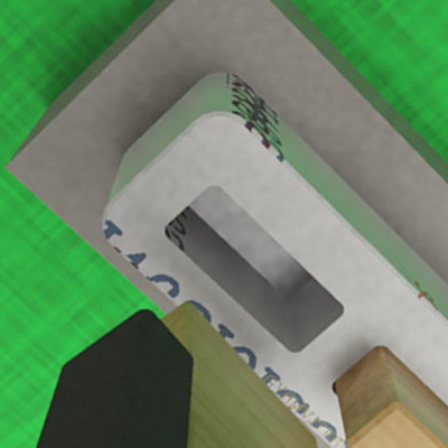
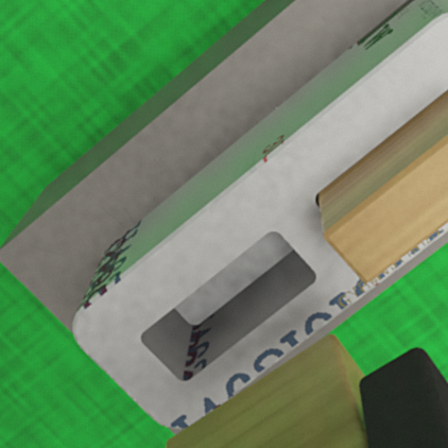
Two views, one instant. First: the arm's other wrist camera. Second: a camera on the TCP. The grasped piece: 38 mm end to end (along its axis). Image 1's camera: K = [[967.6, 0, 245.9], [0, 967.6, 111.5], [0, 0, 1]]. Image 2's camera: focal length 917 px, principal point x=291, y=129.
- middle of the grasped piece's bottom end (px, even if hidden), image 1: x=224, y=390
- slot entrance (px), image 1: x=255, y=271
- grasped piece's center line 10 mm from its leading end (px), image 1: x=228, y=435
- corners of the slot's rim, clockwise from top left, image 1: x=160, y=231, x=214, y=180, x=348, y=310, x=295, y=356
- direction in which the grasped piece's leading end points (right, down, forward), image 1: [-0.06, -0.33, 0.94]
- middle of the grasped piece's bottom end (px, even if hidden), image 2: x=267, y=411
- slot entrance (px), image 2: x=227, y=307
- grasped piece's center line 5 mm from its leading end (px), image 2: x=269, y=429
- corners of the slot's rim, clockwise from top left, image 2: x=136, y=337, x=274, y=227, x=320, y=277, x=183, y=384
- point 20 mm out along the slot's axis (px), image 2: x=220, y=366
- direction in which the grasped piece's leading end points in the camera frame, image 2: [-0.09, -0.22, 0.97]
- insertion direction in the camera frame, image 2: [-0.01, -0.26, 0.96]
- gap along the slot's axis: 23.7 mm
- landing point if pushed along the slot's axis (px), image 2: x=269, y=335
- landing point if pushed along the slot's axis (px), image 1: x=225, y=313
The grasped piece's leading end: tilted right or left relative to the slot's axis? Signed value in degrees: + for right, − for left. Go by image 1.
-3
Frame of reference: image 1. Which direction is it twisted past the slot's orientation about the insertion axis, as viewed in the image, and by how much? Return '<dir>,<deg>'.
clockwise,6
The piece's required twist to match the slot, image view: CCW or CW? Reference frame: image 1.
CCW
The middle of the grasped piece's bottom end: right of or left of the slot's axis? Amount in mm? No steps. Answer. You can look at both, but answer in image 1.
left, 5.0 mm
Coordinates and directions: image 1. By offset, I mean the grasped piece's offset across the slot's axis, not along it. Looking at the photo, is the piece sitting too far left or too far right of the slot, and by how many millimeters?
Too far left, 5.0 mm
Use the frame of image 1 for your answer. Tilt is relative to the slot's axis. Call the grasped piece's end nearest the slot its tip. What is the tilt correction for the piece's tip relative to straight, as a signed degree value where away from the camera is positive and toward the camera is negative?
+4°
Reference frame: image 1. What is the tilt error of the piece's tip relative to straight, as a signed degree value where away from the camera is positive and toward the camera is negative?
-4°
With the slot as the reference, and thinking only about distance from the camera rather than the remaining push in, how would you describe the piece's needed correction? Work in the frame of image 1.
Closer to the camera
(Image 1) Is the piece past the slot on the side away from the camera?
Yes
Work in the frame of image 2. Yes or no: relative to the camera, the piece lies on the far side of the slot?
Yes
